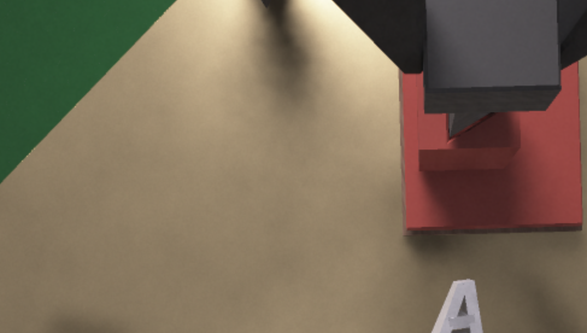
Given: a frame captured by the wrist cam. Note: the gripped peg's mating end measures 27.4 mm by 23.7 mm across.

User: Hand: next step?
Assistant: It's lined up and straight, so push it straight in.
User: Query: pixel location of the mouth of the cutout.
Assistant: [468, 103]
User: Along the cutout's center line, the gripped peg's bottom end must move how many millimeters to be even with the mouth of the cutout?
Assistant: 1.8 mm
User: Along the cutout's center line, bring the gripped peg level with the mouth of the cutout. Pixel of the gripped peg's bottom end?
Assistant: [468, 103]
